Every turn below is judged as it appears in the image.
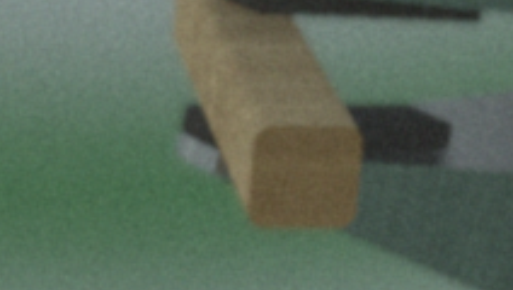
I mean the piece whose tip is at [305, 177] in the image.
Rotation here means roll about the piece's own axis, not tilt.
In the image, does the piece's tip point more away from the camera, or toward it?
Toward

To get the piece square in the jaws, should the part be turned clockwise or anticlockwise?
Clockwise
